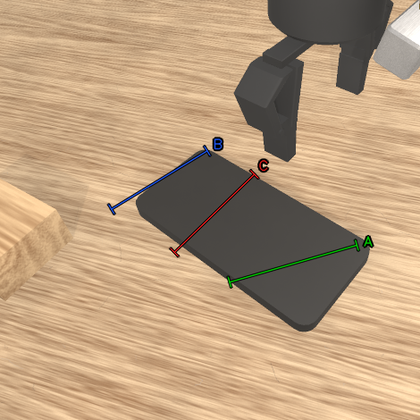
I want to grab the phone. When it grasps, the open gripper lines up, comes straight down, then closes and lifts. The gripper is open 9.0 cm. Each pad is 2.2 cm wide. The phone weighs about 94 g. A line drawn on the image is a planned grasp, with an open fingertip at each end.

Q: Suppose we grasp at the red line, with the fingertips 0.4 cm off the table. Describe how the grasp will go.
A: It's held firmly, and lifts cleanly.
